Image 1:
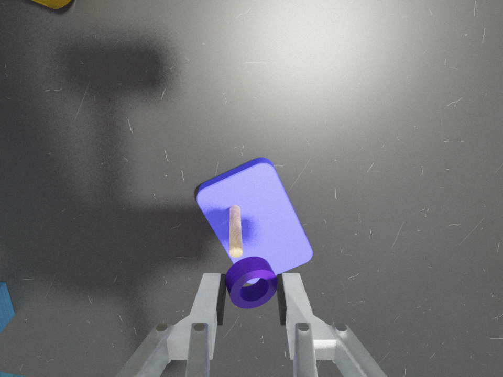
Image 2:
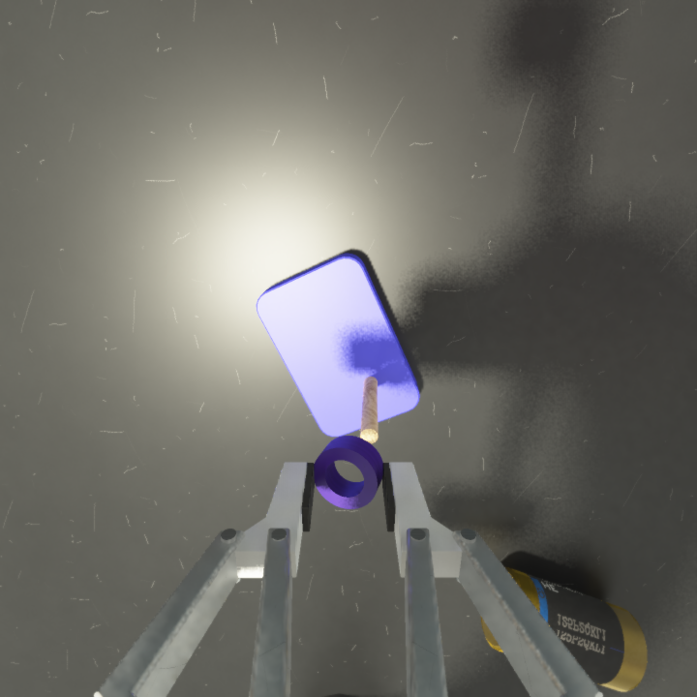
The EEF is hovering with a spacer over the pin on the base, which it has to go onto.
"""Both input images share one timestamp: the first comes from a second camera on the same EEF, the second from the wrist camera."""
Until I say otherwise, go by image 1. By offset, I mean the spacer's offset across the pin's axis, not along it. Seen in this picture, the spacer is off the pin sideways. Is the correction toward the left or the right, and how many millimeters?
Toward the left, 6.1 mm
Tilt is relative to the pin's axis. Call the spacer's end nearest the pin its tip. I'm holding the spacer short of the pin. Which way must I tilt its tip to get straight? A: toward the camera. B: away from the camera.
B
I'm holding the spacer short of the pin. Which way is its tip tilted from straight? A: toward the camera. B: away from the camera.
A
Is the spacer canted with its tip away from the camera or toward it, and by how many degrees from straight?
Tip toward the camera, 6°
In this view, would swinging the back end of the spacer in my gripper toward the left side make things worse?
No
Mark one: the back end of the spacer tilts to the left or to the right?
right
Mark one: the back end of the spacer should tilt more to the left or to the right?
left
